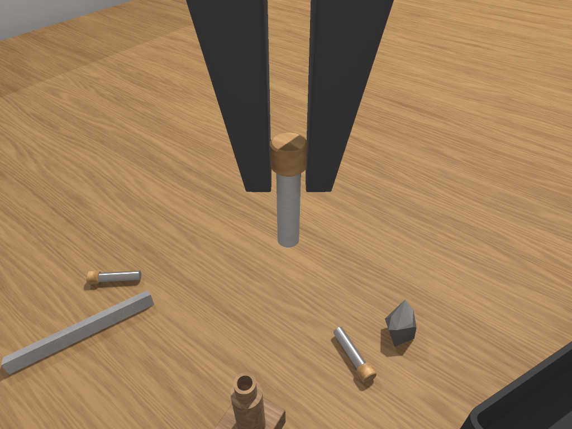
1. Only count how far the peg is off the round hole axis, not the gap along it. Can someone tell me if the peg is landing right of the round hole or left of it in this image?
It's landing right of it.

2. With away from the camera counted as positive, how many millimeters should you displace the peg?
-0.8 mm

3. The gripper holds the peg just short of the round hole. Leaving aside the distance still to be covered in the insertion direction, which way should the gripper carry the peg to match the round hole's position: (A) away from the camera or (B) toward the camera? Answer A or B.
B
